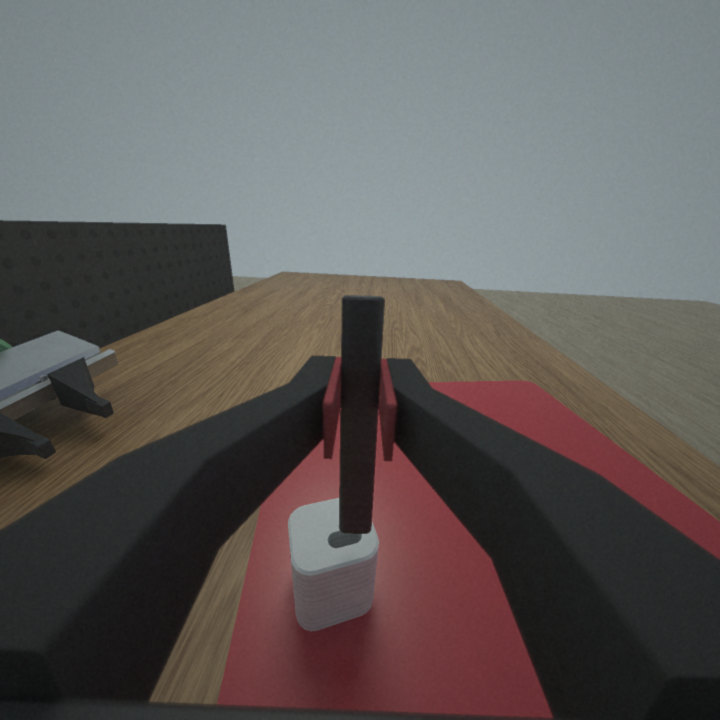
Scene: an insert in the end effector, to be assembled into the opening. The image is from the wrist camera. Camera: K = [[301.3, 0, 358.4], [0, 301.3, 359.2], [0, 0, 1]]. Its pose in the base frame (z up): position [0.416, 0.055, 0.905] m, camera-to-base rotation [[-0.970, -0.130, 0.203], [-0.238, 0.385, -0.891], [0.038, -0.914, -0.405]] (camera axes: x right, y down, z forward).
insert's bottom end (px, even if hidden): [355, 528]
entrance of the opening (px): [345, 537]
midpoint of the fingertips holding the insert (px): [360, 378]
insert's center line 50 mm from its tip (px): [359, 404]
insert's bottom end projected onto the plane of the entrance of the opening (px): [354, 548]
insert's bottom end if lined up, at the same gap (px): [345, 518]
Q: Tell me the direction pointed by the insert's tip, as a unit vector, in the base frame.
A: [-0.03, 0.08, -1.00]
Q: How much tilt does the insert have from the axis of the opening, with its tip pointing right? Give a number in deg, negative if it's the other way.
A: 0
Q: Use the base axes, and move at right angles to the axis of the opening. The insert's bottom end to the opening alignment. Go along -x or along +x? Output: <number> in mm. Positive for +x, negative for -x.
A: 4.5
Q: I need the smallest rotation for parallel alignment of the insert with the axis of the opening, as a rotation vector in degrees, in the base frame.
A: [-5, -2, 0]
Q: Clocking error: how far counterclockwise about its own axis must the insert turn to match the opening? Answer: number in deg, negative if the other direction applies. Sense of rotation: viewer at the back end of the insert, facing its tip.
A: 18
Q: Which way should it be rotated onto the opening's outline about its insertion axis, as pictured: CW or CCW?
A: CCW
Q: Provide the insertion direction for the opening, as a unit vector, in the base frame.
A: [0.00, 0.00, -1.00]
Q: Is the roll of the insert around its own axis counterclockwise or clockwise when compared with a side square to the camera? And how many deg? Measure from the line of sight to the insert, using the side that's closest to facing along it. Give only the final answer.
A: 0°
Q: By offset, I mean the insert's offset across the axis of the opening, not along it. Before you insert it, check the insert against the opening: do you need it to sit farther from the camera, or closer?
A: Farther
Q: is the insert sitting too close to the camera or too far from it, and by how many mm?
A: too close to the camera, 4.2 mm
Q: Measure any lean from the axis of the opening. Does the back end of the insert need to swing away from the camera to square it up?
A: No
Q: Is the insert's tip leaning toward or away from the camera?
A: It's leaning toward the camera.
